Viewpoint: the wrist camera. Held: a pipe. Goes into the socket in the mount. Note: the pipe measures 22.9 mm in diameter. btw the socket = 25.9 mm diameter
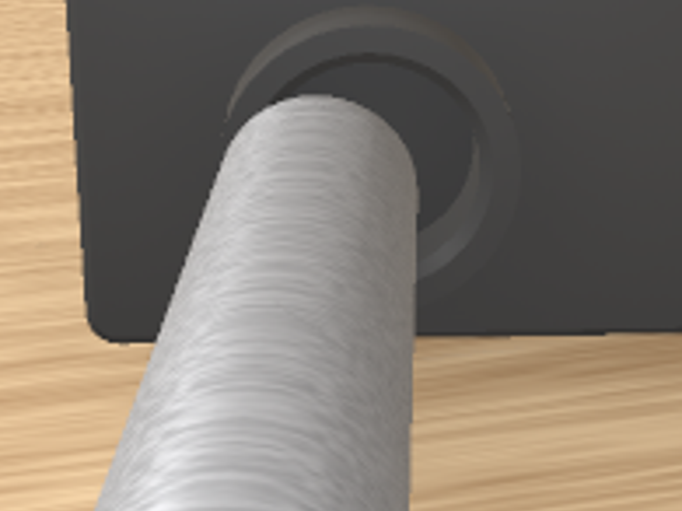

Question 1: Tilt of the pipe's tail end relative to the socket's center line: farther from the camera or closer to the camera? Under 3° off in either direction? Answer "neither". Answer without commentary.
neither
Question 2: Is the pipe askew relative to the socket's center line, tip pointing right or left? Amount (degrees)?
3° right
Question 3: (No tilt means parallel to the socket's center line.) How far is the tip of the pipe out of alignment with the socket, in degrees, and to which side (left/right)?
3 degrees, right
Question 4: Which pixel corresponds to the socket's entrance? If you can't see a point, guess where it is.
[369, 173]
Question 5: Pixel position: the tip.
[318, 191]
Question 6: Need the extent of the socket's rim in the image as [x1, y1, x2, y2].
[258, 66, 479, 277]
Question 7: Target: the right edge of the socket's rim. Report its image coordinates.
[480, 173]
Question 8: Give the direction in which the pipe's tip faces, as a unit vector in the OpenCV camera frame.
[0.05, -0.28, 0.96]
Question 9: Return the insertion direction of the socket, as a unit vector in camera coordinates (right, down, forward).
[0.00, -0.27, 0.96]
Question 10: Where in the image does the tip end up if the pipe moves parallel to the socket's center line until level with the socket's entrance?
[318, 184]
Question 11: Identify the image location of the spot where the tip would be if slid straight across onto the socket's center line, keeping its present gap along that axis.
[369, 180]
